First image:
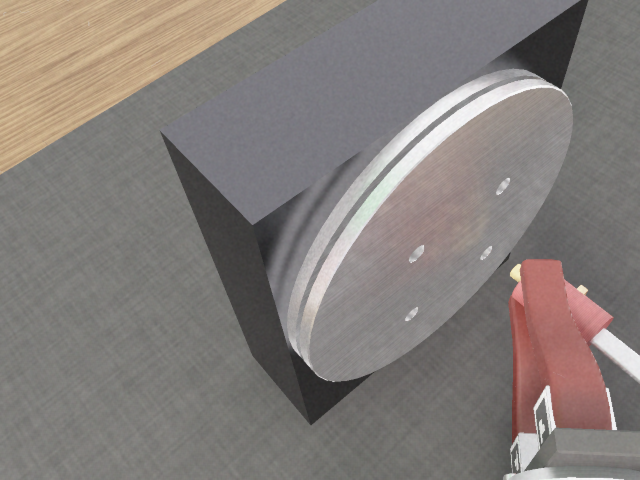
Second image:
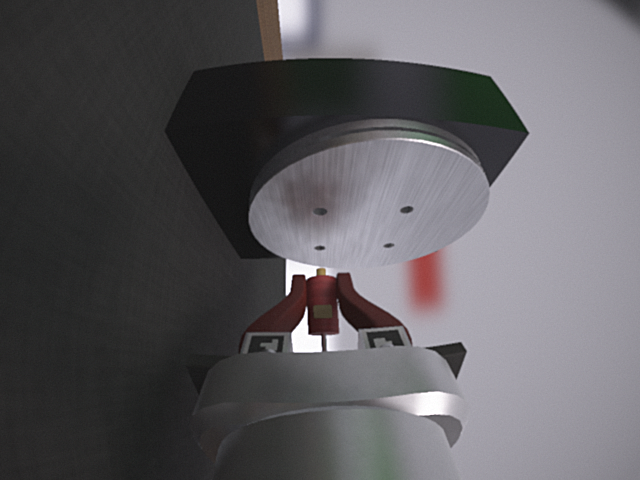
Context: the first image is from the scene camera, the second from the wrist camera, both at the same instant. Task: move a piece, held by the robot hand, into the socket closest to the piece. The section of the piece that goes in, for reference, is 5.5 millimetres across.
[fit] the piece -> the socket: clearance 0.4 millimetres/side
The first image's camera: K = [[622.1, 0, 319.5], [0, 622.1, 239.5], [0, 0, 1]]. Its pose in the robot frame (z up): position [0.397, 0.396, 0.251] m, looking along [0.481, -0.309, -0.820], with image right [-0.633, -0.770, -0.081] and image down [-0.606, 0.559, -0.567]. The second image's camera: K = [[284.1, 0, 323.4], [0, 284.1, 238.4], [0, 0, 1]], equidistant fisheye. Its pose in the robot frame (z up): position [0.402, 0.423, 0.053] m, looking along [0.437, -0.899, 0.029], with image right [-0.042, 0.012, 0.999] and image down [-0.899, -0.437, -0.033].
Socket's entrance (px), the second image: (319, 248)
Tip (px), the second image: (320, 269)
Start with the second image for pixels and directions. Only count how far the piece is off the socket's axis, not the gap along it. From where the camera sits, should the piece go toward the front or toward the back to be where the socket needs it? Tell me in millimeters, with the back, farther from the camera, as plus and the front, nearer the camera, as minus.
-2.0 mm
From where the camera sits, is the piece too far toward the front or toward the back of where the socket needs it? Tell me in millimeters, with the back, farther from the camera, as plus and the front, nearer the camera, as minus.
+2.0 mm
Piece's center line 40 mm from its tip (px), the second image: (323, 343)
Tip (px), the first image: (514, 269)
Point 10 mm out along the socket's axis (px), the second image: (320, 265)
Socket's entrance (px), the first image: (486, 253)
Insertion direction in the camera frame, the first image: [-0.63, -0.61, 0.48]
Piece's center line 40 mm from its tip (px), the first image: (609, 345)
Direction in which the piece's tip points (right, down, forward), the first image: [-0.63, -0.61, 0.48]
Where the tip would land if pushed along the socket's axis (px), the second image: (320, 249)
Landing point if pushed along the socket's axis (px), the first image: (490, 249)
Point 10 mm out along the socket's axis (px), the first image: (507, 270)
